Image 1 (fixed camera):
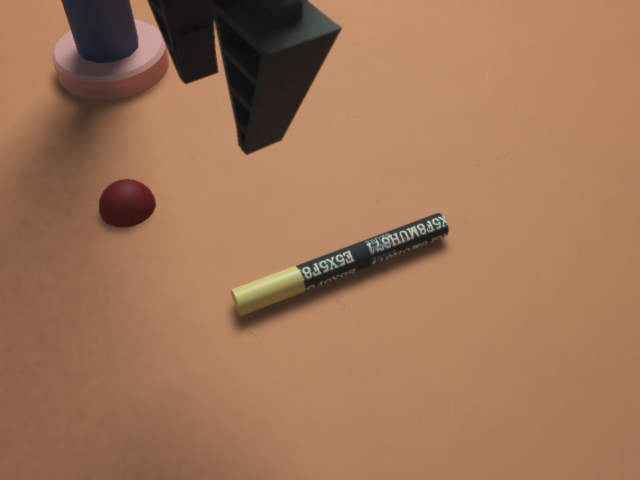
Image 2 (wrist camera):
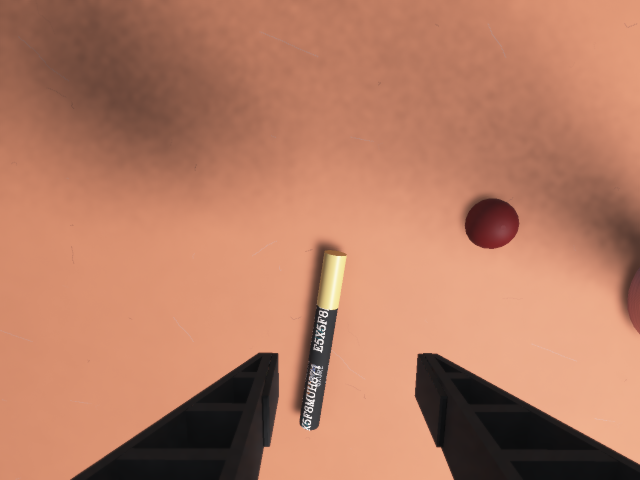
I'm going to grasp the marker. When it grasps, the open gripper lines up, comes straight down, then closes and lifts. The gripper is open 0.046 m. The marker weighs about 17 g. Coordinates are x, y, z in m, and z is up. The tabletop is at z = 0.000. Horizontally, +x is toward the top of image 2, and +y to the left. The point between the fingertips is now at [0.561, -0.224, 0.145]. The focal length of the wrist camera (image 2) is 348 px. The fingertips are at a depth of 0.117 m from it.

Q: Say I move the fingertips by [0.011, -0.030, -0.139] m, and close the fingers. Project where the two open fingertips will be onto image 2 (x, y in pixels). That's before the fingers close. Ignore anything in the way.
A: [342, 249] and [405, 249]

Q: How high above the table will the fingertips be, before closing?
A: 0.006 m

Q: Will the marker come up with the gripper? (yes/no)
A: no

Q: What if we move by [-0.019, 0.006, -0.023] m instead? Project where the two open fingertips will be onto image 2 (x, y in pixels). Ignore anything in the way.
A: [272, 383] and [383, 384]

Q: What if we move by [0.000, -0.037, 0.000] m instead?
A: [388, 373] and [525, 374]

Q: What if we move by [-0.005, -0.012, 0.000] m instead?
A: [316, 386] and [451, 387]

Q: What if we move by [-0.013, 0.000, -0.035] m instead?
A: [288, 356] and [392, 357]

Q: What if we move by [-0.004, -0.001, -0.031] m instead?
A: [290, 342] and [398, 342]

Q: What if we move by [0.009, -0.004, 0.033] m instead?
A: [278, 421] and [471, 421]

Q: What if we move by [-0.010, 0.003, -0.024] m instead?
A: [279, 362] and [392, 362]
